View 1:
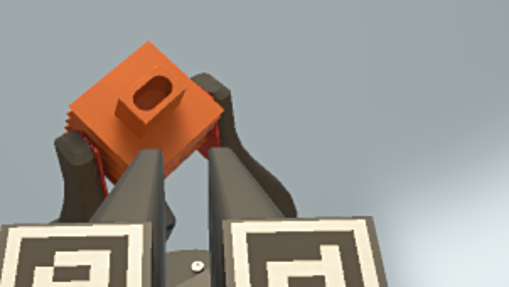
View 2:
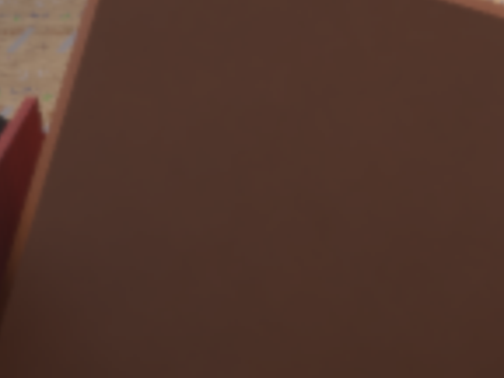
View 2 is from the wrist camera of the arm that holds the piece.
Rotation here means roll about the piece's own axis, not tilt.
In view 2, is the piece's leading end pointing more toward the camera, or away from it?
Away
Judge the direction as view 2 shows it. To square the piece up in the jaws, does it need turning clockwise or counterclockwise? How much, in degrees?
Counterclockwise, 16°
